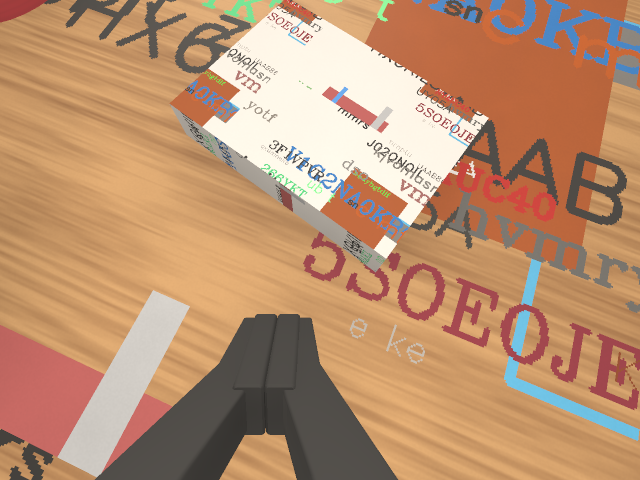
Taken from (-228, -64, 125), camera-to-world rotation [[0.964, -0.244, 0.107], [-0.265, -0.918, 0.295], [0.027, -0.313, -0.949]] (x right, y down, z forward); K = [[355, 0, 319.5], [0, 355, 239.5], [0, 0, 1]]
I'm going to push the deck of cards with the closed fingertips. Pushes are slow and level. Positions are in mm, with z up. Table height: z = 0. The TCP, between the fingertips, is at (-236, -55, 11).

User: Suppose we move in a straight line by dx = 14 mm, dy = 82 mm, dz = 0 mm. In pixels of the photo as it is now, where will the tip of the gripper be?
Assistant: (263, 111)

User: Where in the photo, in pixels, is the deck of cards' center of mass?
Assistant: (328, 126)

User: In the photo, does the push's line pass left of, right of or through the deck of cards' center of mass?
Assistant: Left of it

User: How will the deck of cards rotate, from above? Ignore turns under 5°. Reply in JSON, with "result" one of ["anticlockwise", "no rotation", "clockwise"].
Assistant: {"result": "clockwise"}
